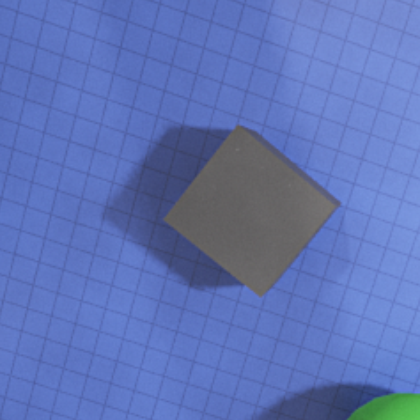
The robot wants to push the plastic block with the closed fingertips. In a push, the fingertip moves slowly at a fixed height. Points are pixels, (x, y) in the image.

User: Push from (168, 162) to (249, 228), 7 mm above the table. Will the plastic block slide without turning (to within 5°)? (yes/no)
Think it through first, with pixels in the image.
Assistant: In the image, it goes mostly right.
The center of mass is at (258, 210). Projected to the push's height, it's at (263, 209).
The push's line passes below the center of mass.
Pushing right, below the center of mass, turns it counterclockwise.
Answer: no
